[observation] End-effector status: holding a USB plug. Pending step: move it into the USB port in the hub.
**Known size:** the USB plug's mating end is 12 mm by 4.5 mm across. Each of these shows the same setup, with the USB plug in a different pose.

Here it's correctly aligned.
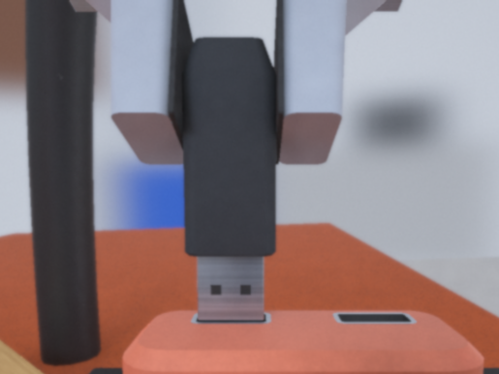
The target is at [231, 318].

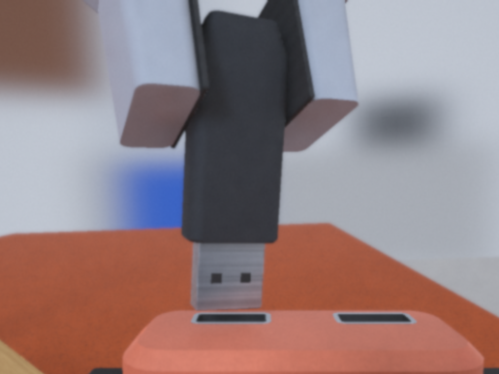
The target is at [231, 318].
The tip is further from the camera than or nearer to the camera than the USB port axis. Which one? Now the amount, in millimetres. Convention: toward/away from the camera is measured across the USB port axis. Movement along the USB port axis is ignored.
2.5 mm nearer

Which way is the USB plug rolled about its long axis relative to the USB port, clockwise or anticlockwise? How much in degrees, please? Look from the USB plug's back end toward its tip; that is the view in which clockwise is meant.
20.7 degrees anticlockwise

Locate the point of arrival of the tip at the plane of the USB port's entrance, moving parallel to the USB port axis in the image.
[226, 322]

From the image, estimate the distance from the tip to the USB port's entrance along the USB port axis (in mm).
2.9

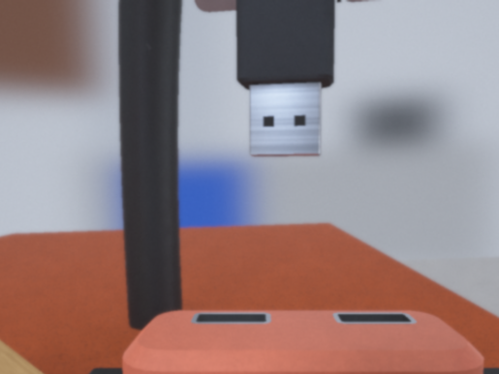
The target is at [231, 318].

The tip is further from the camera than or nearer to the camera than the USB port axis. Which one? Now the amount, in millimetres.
2.3 mm nearer

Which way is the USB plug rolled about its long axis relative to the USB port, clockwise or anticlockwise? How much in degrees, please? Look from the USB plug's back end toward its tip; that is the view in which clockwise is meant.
10.5 degrees clockwise

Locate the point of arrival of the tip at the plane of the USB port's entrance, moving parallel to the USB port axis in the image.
[284, 321]

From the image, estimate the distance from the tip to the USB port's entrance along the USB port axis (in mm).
29.5

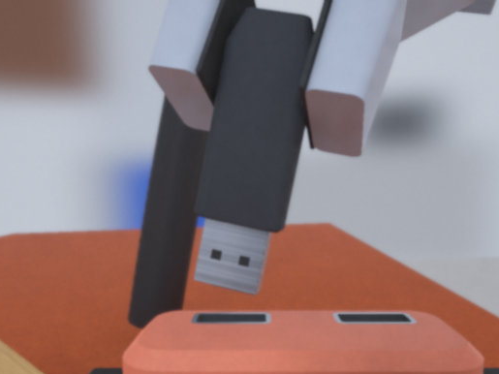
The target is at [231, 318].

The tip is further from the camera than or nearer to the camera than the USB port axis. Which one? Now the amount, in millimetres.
1.5 mm further

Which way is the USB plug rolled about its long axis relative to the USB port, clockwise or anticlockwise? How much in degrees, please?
10.2 degrees clockwise

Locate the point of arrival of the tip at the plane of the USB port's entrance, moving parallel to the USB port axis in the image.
[227, 315]

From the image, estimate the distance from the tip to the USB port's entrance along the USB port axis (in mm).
5.7

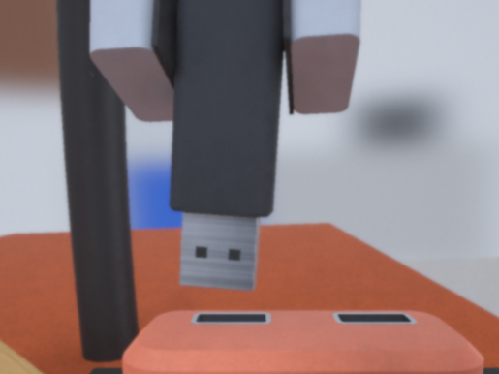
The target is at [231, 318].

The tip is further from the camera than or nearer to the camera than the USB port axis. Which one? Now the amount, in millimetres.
8.9 mm nearer

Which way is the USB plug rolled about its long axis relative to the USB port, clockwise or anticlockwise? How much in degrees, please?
4.8 degrees clockwise

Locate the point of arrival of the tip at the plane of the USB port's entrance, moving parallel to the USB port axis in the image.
[218, 333]

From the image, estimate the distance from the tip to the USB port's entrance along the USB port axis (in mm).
8.1

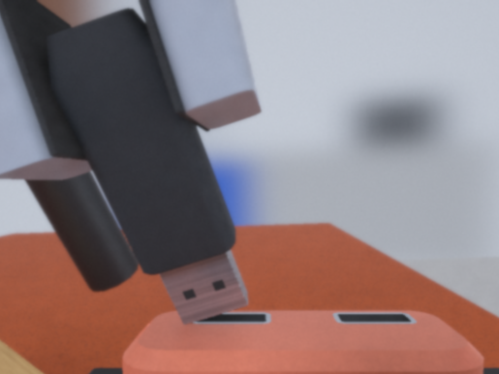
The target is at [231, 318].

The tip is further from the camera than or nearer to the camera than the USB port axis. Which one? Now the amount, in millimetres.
2.7 mm nearer

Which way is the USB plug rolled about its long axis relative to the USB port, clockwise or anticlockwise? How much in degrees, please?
0.0 degrees

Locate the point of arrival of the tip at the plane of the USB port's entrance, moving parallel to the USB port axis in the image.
[216, 322]

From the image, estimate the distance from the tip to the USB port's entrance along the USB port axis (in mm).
2.5

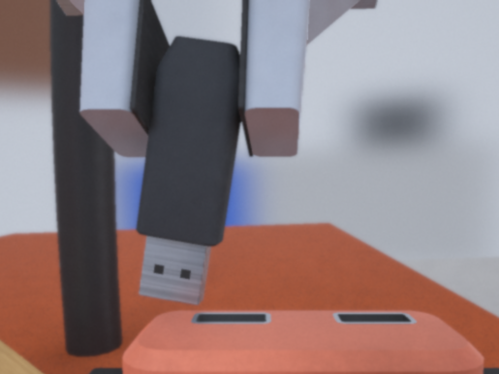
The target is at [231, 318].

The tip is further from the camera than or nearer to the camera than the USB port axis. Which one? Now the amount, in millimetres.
7.9 mm further

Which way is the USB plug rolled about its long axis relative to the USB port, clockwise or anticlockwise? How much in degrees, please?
5.8 degrees clockwise

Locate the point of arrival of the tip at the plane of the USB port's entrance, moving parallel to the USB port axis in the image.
[171, 308]

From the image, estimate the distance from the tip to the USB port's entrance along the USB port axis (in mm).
2.2

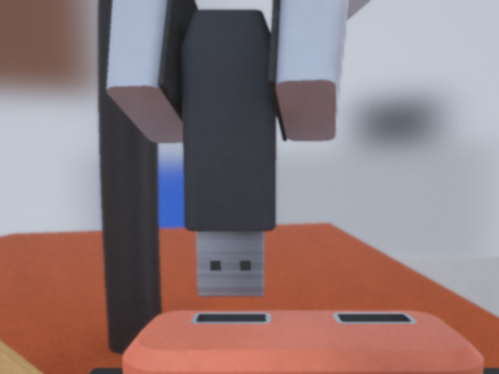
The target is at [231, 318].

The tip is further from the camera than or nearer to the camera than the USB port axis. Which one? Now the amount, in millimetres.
0.0 mm

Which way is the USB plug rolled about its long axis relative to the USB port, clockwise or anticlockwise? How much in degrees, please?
0.0 degrees

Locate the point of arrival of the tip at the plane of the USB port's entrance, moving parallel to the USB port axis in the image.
[231, 318]

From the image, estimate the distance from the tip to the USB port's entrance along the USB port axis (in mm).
4.6
